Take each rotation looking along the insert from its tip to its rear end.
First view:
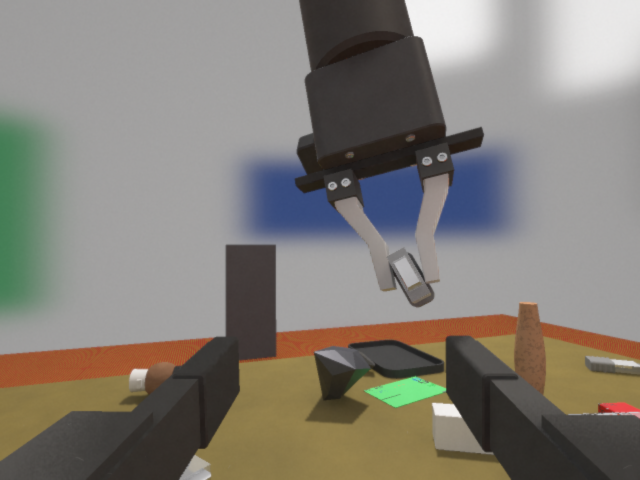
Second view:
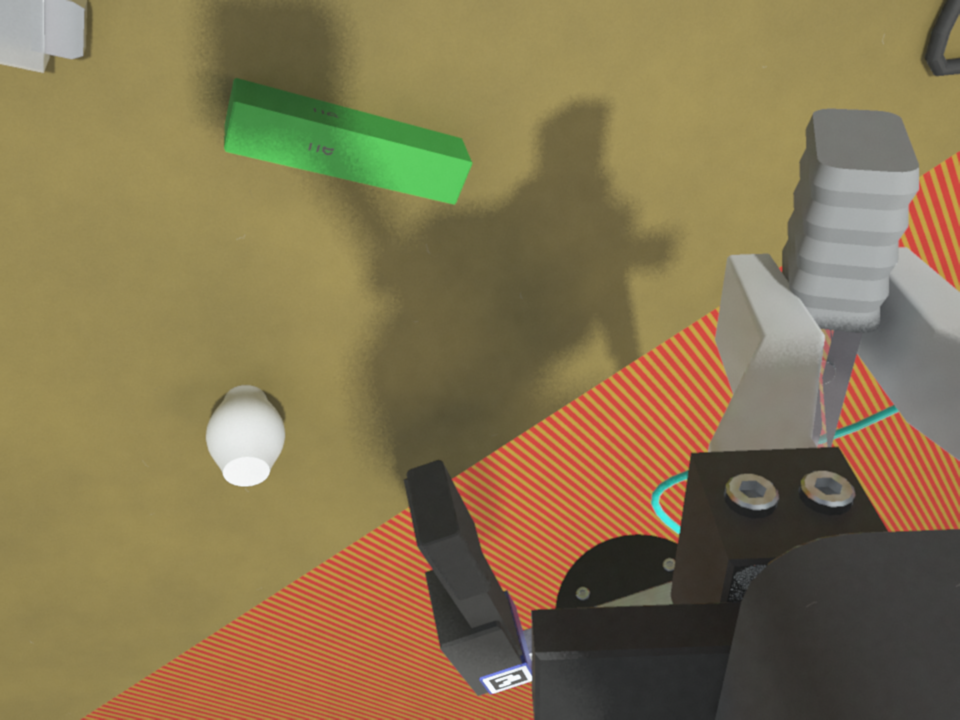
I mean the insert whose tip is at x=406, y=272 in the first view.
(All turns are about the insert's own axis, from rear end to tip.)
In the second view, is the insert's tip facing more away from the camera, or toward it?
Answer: away
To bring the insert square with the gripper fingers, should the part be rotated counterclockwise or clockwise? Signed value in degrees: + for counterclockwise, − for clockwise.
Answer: -18
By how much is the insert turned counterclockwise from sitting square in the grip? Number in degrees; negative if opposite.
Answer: 18
